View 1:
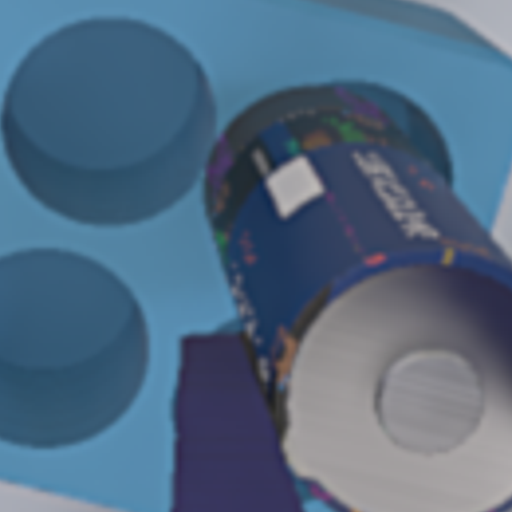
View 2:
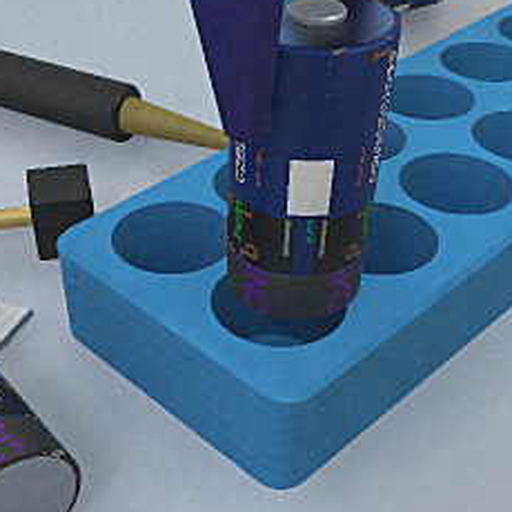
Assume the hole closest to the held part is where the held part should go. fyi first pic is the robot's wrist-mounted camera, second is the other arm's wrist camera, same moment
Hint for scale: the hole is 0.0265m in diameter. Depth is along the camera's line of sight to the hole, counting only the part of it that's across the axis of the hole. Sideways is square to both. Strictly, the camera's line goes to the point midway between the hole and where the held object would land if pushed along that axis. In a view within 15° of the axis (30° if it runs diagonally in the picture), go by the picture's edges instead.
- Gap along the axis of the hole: 2.6 mm
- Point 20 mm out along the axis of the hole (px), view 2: (285, 213)
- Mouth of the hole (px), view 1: (346, 184)
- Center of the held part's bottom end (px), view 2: (293, 277)
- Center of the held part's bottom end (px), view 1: (309, 188)
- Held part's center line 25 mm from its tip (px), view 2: (303, 162)
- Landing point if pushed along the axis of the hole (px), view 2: (292, 287)
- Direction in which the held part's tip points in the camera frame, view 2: [0.01, 0.71, 0.71]
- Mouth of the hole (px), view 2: (278, 300)
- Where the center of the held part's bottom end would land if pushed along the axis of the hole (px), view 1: (305, 181)
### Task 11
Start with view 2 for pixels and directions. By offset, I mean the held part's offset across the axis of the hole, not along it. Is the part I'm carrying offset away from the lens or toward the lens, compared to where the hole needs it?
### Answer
It's offset away from the lens.
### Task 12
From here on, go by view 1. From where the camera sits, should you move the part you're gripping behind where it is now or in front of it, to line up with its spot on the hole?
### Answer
Behind
